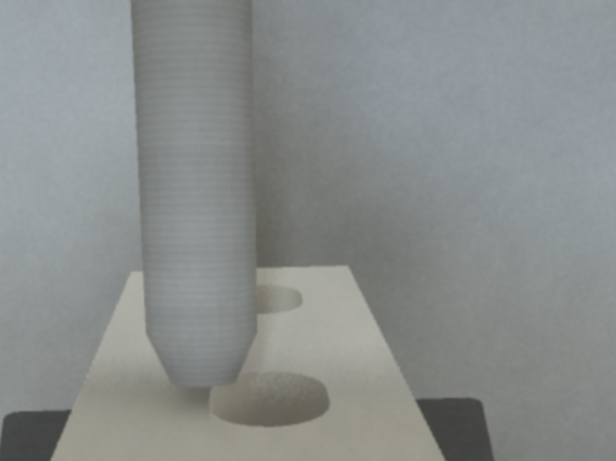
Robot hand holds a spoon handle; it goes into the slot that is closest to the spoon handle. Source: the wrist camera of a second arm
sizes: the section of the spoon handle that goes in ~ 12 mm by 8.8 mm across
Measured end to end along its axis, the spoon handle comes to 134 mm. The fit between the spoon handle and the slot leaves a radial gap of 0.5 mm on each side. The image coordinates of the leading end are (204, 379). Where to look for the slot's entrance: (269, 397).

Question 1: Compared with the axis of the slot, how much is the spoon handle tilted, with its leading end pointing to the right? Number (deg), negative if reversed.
-1
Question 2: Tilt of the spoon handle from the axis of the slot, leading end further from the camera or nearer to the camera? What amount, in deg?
nearer, 10 degrees
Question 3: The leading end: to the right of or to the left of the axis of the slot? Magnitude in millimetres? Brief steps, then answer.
Leading end at (204, 379), slot at (269, 397)
Gap along the axis ≈ 1.9 mm
Pushed straight in, it lands at (205, 401)
Its miss has a component of 64.0 px to the left
Scale that way ≈ 12.09 px/mm
Offset = 64.0 / 12.09 = 5.3 mm
Answer: left, 5.3 mm
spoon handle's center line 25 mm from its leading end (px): (193, 50)
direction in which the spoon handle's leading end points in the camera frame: [0.01, 0.97, 0.25]
